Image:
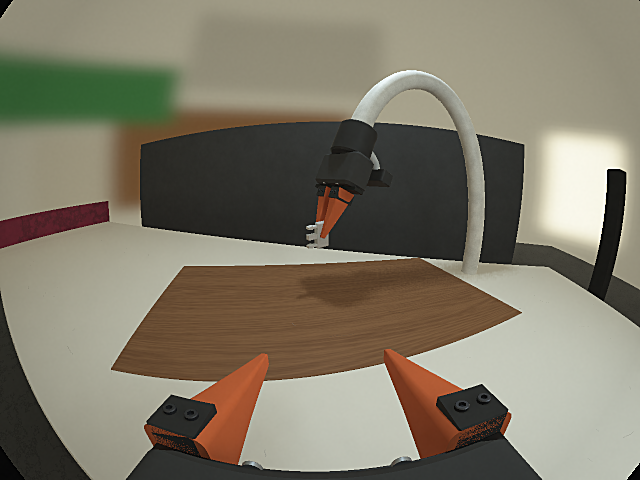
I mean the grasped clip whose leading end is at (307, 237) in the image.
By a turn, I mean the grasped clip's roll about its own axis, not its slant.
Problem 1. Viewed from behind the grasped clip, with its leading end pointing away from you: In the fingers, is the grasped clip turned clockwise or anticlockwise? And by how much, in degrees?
5° anticlockwise

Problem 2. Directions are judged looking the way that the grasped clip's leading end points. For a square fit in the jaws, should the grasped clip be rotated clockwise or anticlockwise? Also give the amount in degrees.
5° clockwise
